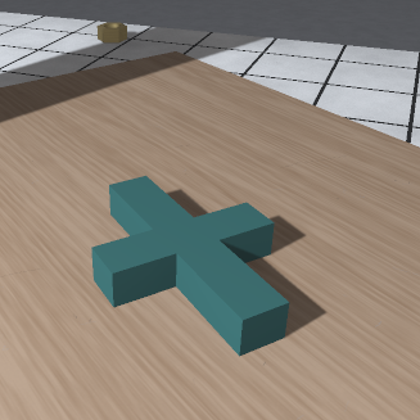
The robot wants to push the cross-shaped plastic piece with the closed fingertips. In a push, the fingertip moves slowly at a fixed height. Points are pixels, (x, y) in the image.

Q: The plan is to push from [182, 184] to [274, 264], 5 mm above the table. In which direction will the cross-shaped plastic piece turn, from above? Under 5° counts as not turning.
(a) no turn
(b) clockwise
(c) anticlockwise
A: b
